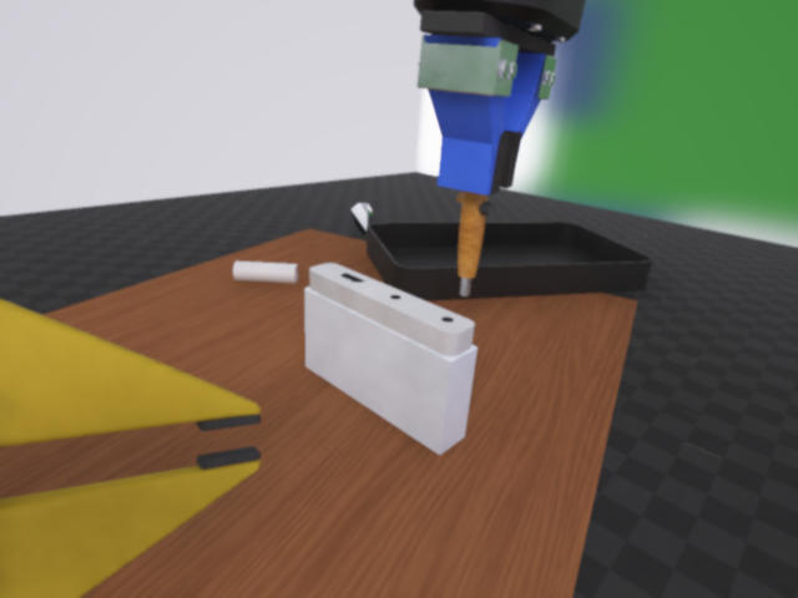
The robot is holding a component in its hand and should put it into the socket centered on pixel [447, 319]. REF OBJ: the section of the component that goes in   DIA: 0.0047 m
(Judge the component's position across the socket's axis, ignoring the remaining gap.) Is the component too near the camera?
No
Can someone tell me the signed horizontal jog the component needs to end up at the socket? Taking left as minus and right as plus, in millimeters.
-6.3 mm
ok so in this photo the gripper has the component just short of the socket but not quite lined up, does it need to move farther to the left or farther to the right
farther to the left
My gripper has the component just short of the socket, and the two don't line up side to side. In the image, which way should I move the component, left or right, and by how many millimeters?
Left, 6.3 mm
